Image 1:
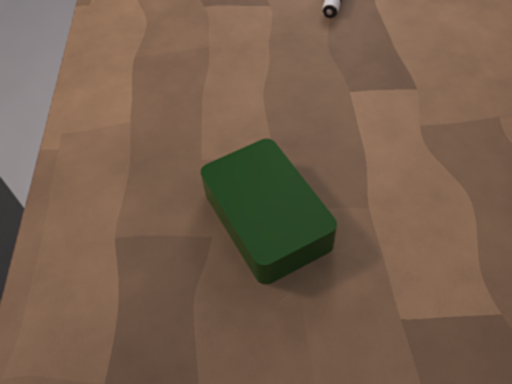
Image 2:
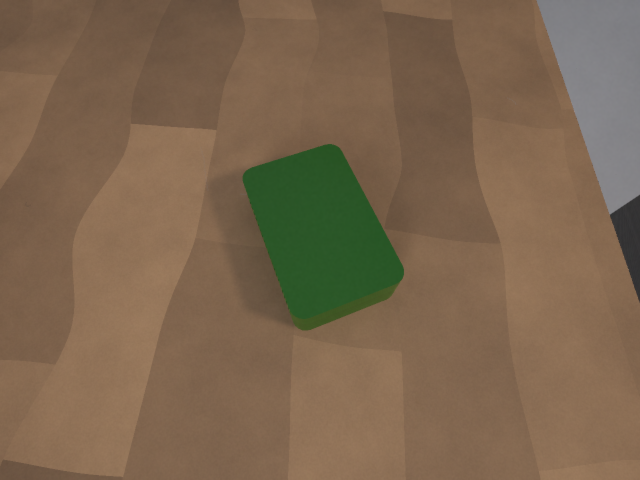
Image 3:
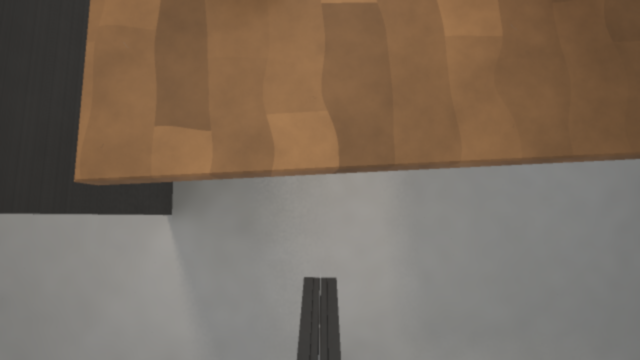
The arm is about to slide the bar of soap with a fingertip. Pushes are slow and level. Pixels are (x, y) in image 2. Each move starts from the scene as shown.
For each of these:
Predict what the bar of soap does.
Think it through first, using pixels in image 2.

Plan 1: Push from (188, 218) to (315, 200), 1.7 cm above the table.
Center of mass: (318, 232)
Looking along the push, its line passes 1.6 cm left of the center of mass.
Pushing on the left turns it clockwise.
Answer: It slides, and turns clockwise by about 35° (seen from above).

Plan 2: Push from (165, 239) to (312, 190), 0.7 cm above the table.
Center of mass: (318, 232)
Looking along the push, its line passes 2.9 cm left of the center of mass.
Pushing on the left turns it clockwise.
Answer: It slides, and turns clockwise by about 40° (seen from above).
